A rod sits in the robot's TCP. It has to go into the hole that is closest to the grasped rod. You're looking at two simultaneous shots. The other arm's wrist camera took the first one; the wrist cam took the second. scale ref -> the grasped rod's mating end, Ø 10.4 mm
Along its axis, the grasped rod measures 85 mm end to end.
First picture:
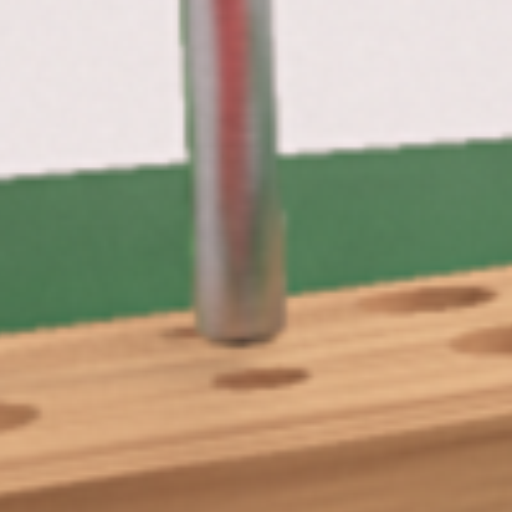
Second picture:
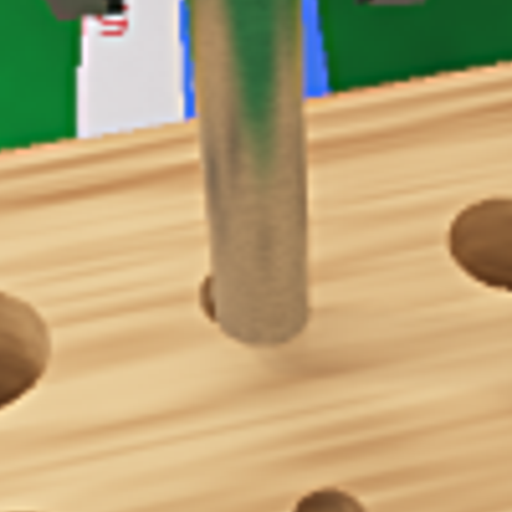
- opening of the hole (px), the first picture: (260, 378)
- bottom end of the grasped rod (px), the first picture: (241, 340)
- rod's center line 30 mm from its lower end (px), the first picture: (229, 70)
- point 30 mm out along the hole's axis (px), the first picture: (236, 102)
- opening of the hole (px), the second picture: (248, 295)
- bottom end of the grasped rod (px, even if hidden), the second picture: (263, 319)
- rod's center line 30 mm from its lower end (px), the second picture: (250, 101)
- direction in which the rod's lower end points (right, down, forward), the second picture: [0.04, 0.63, 0.77]
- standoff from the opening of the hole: 3.2 mm
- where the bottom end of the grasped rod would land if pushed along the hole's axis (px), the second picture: (263, 338)
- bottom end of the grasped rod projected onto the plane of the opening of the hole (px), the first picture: (243, 367)
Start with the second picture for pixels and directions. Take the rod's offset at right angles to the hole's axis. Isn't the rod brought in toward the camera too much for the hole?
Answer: Yes
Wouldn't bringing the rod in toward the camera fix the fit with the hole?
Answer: No
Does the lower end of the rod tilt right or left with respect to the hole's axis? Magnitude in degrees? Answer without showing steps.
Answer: right, 2°
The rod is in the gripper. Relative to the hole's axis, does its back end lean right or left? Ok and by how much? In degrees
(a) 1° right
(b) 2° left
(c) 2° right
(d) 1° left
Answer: b
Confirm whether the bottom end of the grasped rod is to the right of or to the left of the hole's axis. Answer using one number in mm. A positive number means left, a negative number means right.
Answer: -1.7
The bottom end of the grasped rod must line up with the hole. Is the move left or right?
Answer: left
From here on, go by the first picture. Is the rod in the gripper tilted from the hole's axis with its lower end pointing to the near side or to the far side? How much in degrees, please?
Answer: 0°
